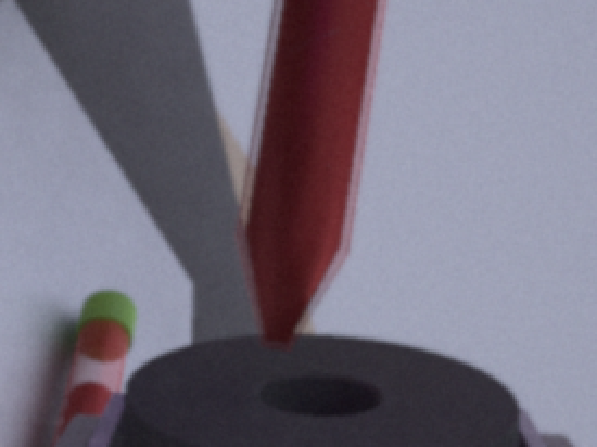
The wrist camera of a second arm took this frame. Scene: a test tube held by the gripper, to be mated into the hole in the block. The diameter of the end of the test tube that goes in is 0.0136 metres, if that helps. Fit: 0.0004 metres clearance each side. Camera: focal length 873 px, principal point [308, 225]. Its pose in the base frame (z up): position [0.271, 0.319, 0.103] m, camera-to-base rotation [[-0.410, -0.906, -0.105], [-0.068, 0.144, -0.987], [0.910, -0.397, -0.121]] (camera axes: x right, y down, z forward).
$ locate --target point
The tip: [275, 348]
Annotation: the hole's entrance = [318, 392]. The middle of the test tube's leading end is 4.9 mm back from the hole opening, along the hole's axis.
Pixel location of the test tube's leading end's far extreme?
[275, 348]

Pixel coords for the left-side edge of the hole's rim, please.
[257, 390]

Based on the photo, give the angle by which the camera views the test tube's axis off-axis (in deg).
87°

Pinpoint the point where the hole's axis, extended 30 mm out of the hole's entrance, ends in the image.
[331, 136]

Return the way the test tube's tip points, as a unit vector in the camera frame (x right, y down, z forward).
[-0.15, 0.98, -0.10]

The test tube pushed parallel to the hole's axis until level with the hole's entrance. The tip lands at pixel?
[273, 389]

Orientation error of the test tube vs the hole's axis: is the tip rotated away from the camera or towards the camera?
towards

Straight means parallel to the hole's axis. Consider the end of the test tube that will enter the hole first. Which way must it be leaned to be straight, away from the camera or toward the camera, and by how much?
Away from the camera, 14°

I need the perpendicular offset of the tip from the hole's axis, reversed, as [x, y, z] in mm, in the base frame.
[-2.4, 0.3, 4.7]

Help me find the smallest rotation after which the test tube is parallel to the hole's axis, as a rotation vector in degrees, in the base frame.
[-7, 5, 13]

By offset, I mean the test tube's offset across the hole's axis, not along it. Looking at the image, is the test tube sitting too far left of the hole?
Yes

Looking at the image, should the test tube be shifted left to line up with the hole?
No

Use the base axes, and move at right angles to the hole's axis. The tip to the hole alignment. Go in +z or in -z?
+z

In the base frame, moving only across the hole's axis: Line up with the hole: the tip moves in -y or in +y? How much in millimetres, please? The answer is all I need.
+y, 0.3 mm

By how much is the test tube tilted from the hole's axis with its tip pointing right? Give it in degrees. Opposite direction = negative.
-6

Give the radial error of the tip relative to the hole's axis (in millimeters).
5.3 mm
